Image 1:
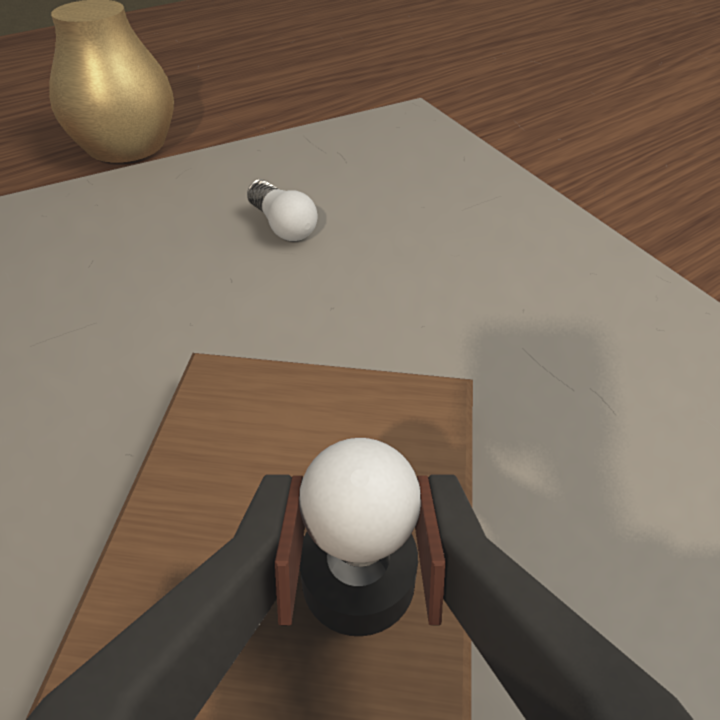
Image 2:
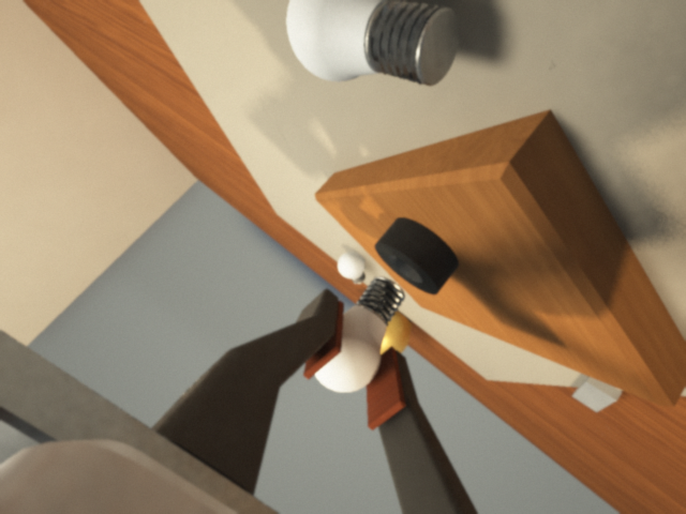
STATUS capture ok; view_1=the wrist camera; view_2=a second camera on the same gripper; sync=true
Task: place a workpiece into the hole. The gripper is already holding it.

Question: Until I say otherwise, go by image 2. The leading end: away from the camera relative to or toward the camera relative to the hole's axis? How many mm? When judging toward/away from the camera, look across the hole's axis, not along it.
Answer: 0.2 mm toward
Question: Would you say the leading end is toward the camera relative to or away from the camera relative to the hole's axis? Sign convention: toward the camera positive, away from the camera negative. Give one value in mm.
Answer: 0.2
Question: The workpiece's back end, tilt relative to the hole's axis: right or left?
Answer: right
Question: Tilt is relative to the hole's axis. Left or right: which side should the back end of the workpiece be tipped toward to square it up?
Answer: Left
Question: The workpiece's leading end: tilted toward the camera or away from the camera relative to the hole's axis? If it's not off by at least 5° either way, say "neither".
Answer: away
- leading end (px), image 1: [360, 537]
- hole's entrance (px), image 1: [358, 555]
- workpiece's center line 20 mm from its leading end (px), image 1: [359, 507]
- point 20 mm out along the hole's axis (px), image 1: [358, 505]
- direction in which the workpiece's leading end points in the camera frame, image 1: [0.00, 0.51, 0.86]
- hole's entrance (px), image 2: [405, 269]
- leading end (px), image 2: [389, 287]
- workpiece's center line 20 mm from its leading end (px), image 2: [354, 340]
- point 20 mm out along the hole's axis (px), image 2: [365, 318]
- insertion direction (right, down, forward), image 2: [0.64, -0.74, 0.20]
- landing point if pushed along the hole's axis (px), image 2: [404, 268]
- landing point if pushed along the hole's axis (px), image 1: [360, 556]
